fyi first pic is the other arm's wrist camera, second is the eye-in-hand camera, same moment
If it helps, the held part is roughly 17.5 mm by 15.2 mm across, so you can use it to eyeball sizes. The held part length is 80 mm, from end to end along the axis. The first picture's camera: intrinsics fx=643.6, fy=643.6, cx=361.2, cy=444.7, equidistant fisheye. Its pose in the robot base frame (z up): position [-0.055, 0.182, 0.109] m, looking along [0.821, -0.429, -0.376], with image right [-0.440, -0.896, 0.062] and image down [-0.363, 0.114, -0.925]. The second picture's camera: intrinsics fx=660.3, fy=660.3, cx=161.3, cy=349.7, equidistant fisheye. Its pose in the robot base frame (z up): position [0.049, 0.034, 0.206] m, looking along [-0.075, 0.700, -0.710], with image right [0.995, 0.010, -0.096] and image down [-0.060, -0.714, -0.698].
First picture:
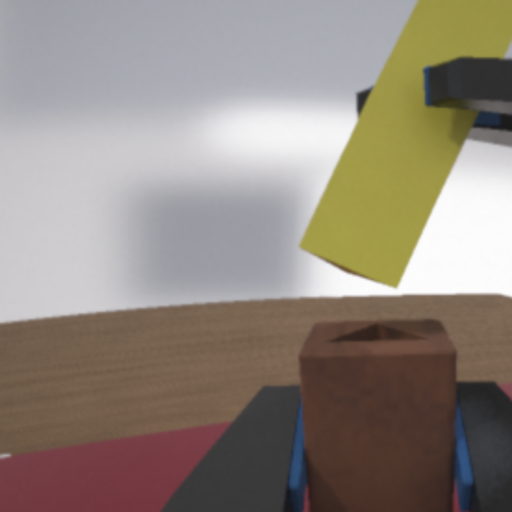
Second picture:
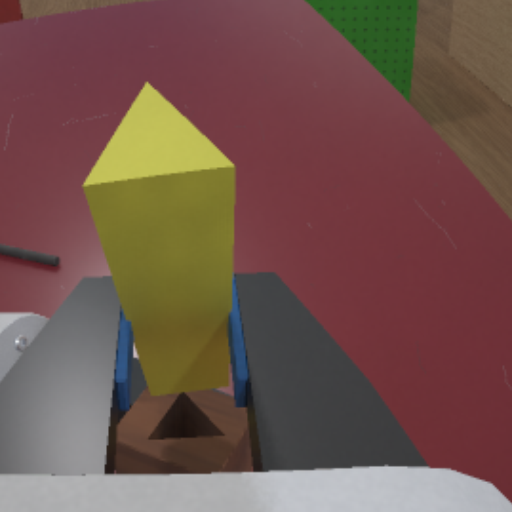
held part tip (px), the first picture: (347, 270)
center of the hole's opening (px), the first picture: (377, 334)
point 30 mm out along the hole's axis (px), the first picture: (372, 161)
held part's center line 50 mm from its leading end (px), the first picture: (461, 27)
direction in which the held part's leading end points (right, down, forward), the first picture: [-0.40, 0.90, 0.17]
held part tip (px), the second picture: (187, 370)
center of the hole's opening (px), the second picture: (184, 421)
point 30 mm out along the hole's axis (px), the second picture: (181, 320)
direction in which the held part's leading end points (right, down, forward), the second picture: [0.08, 0.36, 0.93]
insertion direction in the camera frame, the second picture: [0.05, 0.75, 0.65]
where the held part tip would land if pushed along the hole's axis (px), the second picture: (188, 406)
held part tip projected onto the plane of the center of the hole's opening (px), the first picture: (349, 336)
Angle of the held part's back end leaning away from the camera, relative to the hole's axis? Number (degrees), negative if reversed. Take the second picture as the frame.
-28
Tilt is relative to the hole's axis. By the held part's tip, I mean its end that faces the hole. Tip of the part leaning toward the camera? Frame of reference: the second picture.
No
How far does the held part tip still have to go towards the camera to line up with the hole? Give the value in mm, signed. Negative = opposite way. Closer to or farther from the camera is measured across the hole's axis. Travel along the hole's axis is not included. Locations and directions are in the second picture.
4.9
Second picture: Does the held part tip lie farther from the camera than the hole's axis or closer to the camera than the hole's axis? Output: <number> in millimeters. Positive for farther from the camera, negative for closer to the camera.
4.9
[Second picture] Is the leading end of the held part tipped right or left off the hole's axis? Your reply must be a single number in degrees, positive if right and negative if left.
2
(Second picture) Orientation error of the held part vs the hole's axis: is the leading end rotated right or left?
right
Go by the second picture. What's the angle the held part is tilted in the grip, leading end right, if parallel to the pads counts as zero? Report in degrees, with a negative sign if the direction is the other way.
3
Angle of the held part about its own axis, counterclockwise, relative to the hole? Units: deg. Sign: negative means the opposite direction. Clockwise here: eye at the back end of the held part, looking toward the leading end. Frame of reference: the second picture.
2
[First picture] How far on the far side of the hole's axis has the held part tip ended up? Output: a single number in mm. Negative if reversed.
-1.3
